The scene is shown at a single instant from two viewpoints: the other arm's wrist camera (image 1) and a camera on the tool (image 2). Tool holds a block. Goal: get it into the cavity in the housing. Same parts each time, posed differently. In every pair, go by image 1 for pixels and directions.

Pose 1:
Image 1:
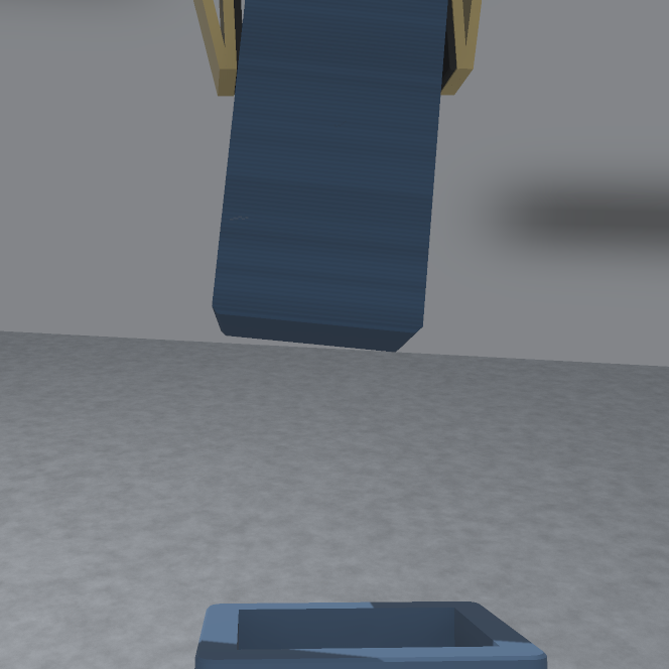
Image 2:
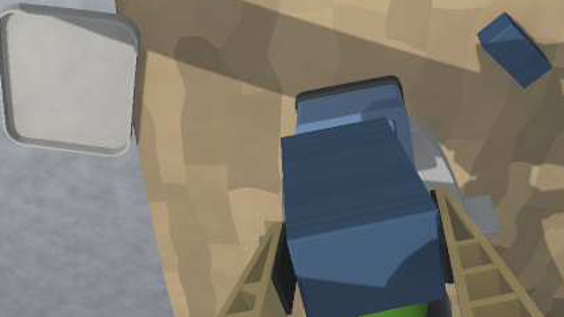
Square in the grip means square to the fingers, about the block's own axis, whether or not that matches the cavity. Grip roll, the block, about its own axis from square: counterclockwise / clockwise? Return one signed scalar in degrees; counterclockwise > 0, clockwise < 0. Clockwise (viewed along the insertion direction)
-5

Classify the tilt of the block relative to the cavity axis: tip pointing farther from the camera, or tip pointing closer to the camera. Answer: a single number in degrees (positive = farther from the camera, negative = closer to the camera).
-3

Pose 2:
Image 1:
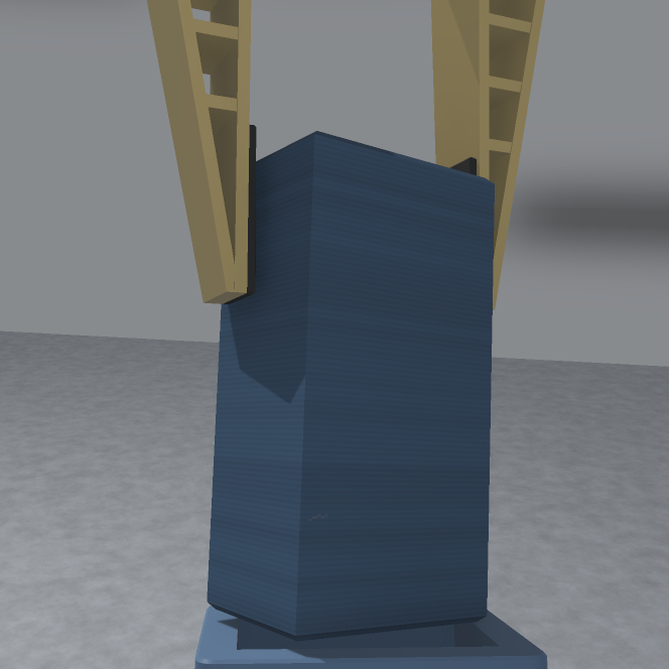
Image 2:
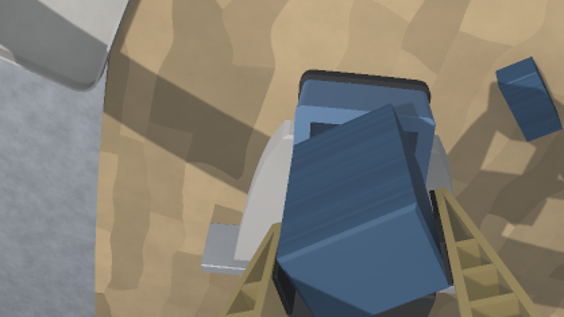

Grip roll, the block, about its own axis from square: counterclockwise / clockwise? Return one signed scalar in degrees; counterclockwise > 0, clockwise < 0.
10

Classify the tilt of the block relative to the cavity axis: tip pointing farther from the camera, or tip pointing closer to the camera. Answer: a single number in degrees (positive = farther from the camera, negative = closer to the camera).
-1

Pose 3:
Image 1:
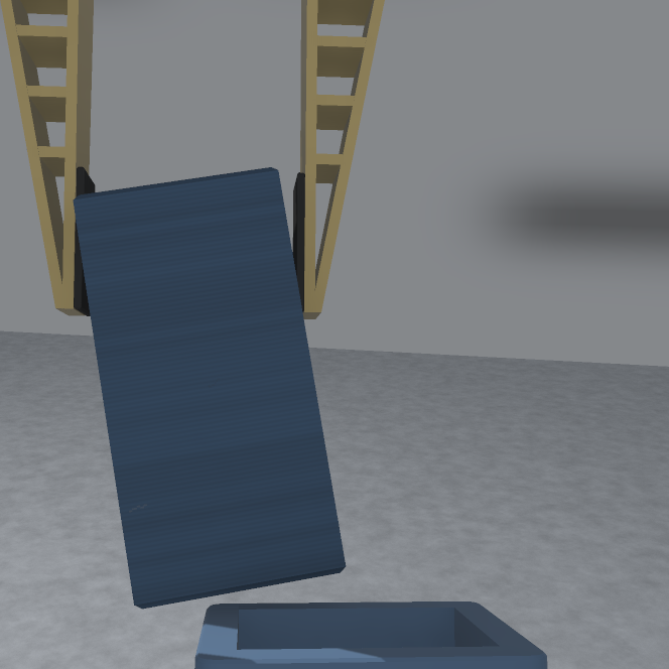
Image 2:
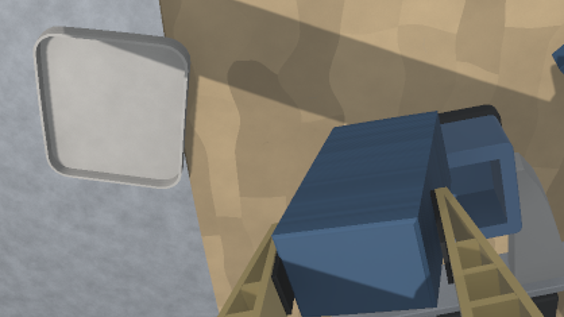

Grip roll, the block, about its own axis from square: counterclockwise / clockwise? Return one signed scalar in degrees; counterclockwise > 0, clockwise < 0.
0

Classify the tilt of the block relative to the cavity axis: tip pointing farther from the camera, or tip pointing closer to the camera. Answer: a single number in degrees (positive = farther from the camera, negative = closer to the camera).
0

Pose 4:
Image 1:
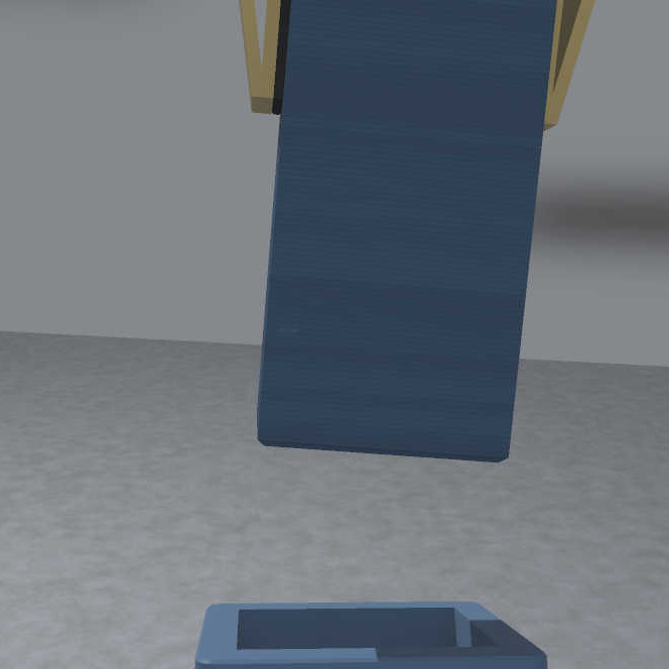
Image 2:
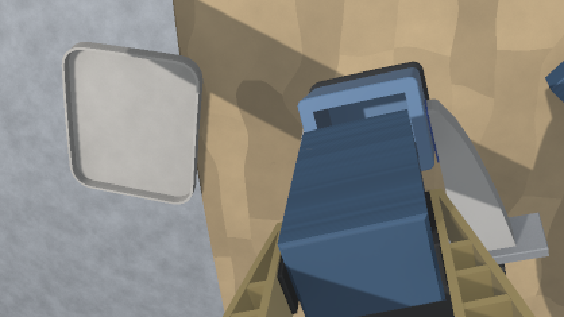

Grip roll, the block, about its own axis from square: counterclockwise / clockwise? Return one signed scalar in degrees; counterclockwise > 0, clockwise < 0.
0

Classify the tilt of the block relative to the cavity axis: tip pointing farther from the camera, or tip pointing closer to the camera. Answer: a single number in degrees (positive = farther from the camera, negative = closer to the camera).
10

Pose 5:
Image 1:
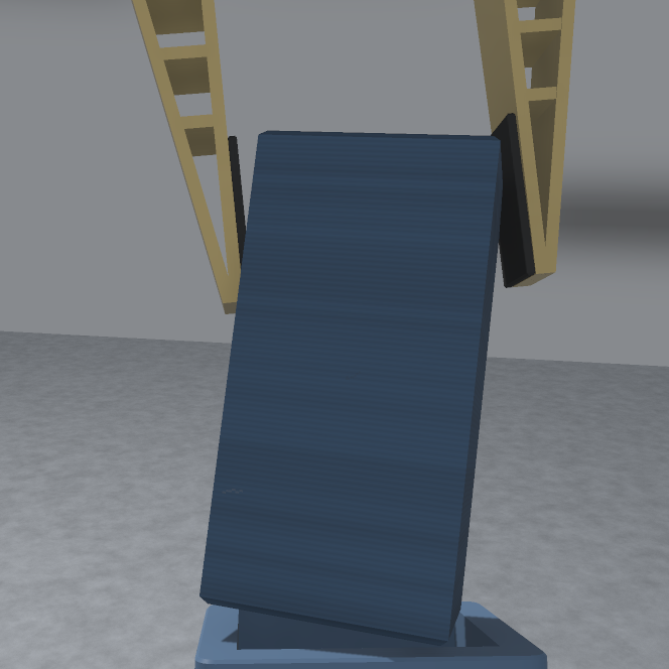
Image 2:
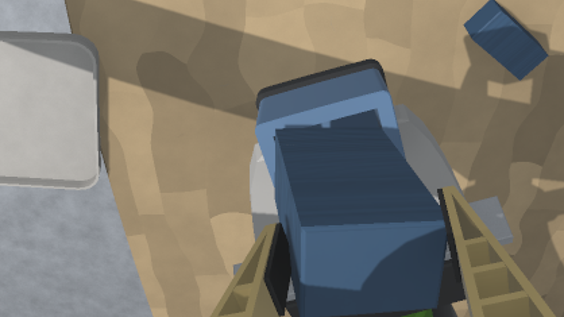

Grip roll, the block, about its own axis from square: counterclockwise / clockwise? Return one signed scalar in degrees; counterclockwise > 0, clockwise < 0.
-18

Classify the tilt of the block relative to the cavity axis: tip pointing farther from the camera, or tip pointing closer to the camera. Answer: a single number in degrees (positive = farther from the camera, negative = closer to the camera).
-1

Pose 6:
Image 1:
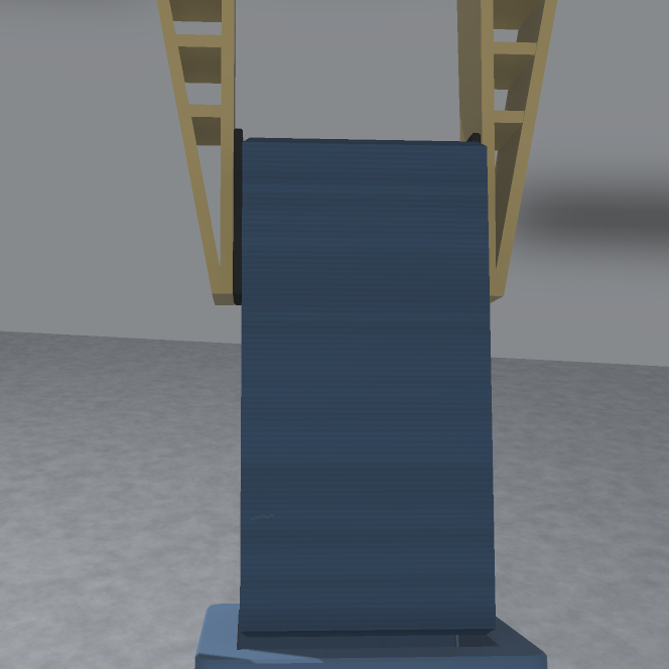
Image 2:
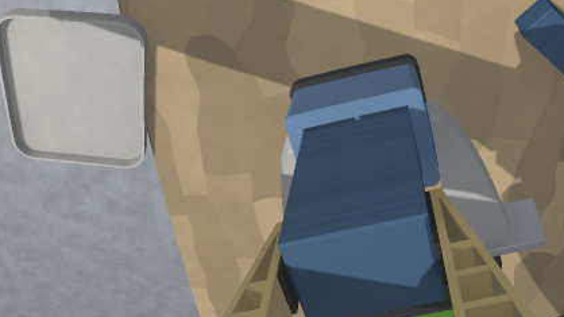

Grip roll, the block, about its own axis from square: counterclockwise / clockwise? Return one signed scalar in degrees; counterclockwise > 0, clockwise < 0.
0

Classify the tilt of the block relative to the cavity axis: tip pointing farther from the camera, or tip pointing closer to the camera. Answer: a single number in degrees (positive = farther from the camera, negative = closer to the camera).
0
